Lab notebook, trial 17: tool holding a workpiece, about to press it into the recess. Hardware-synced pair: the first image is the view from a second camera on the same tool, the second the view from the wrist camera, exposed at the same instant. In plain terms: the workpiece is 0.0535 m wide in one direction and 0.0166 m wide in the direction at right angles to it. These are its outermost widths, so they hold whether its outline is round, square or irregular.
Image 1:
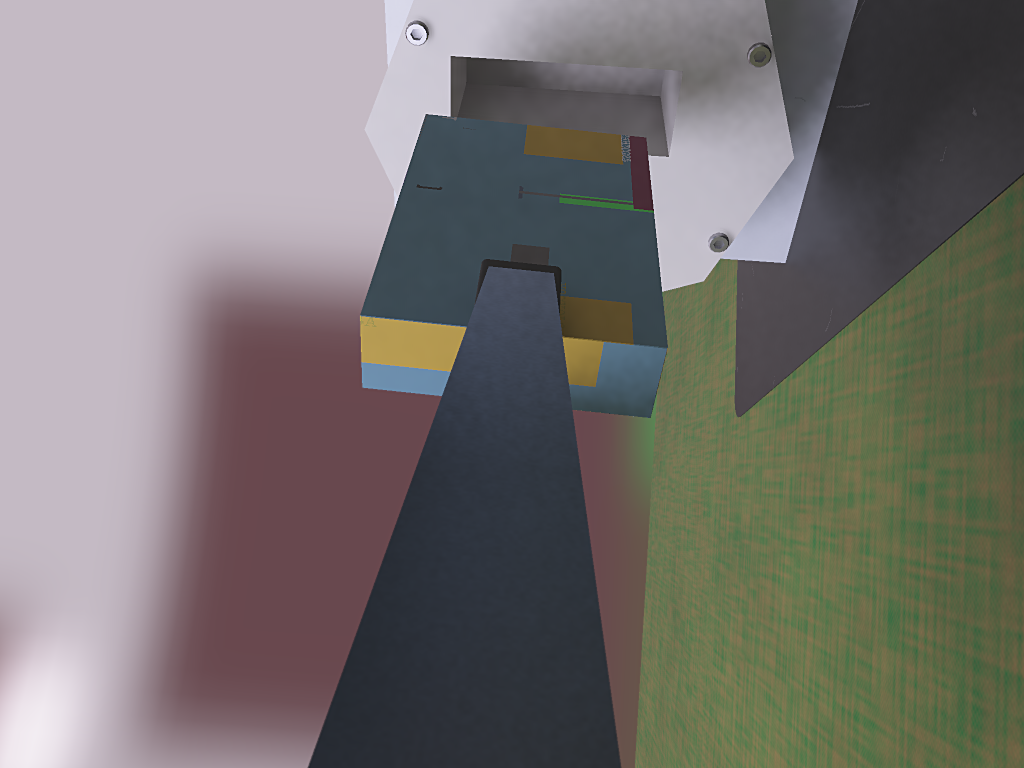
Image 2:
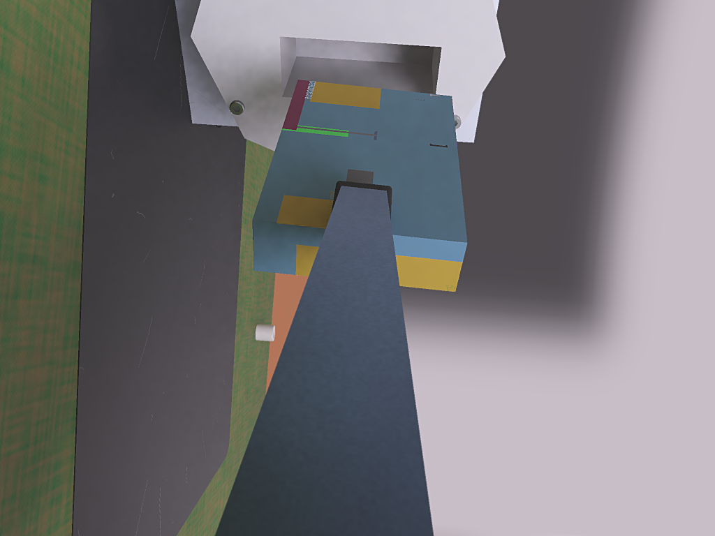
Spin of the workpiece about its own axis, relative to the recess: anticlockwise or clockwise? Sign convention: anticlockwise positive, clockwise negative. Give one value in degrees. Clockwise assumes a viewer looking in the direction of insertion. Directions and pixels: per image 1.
-2
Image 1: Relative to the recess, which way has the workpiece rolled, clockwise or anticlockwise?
Clockwise
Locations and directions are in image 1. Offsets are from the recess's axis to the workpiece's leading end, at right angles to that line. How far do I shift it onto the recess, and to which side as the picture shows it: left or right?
6.7 mm to the right
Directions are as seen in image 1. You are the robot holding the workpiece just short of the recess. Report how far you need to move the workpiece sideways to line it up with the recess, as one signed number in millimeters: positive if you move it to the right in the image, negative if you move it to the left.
+6.7 mm
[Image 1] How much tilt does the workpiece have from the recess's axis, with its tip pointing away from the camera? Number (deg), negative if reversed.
0
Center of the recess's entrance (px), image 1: [562, 107]
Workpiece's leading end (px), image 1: [532, 157]
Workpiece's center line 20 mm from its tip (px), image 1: [528, 196]
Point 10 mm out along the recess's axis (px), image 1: [562, 123]
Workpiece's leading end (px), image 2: [372, 109]
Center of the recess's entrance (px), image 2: [359, 72]
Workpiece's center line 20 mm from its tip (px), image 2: [369, 137]
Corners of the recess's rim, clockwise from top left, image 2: [279, 36], [441, 46], [434, 107], [282, 96]
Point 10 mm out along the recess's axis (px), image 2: [357, 83]
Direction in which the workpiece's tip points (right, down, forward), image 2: [0.07, -0.65, 0.76]
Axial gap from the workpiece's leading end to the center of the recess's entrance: 30.4 mm
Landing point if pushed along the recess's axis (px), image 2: [376, 74]
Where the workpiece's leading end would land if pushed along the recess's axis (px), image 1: [538, 106]
